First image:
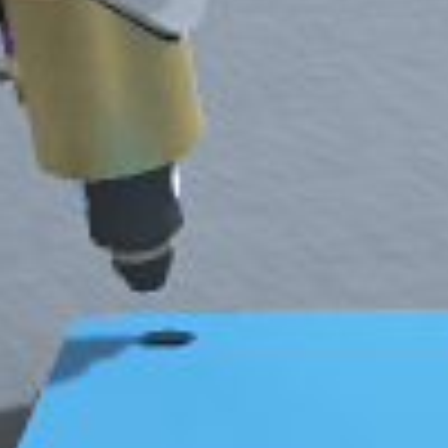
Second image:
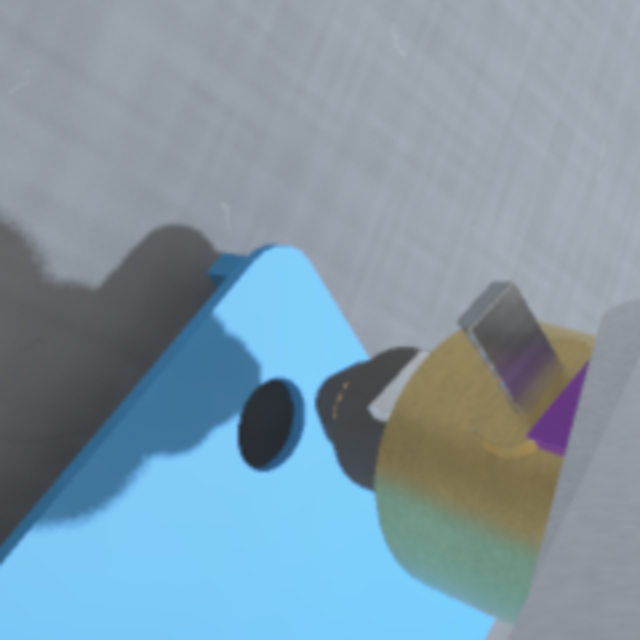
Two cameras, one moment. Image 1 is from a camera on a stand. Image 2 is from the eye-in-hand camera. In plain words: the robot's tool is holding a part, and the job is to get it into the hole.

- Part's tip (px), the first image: (148, 284)
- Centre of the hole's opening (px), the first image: (164, 339)
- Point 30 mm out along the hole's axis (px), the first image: (155, 141)
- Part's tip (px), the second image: (336, 398)
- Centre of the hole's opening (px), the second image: (272, 424)
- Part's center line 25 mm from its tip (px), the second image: (505, 458)
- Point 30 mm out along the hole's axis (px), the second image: (515, 474)
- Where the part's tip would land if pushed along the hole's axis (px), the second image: (279, 387)
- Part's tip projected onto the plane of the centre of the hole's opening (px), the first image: (150, 333)
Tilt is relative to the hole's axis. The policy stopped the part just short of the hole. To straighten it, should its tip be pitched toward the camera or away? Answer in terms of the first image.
Its tip should be pitched toward the camera.
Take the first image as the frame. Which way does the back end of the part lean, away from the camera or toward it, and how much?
Toward the camera, 10 degrees.
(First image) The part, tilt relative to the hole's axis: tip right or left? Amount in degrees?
Right, 8 degrees
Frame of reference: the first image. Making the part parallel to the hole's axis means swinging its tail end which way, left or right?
Right
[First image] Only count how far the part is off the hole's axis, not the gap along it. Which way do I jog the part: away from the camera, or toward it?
toward
